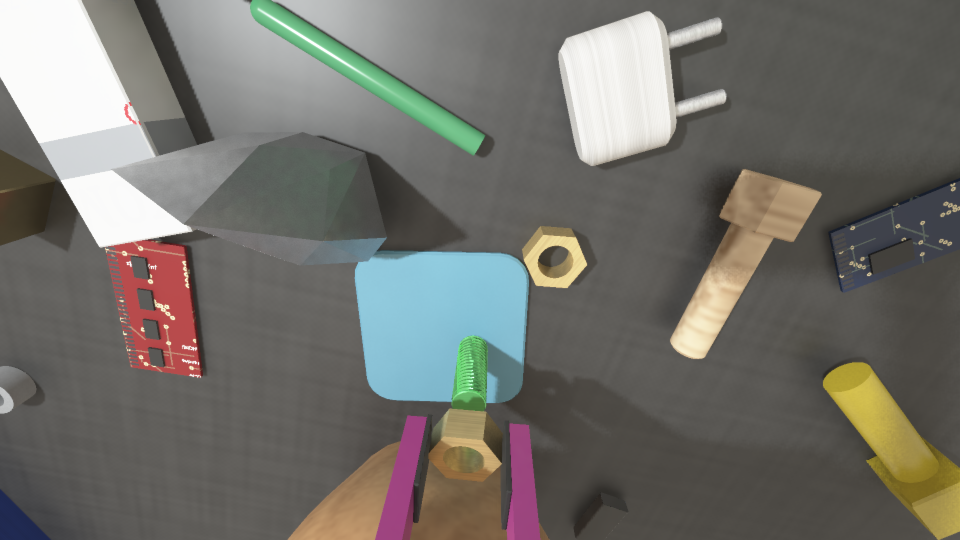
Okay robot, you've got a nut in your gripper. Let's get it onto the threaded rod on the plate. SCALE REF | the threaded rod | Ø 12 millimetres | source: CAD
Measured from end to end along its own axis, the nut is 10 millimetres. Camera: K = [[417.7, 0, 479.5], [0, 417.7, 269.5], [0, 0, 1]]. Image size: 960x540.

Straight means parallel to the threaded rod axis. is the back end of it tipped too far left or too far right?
left
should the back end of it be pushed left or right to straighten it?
right
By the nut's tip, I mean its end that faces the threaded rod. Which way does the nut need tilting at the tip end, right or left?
Left
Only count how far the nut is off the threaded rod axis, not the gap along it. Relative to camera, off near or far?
Far
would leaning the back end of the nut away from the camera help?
no
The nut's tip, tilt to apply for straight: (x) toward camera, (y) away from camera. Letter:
y
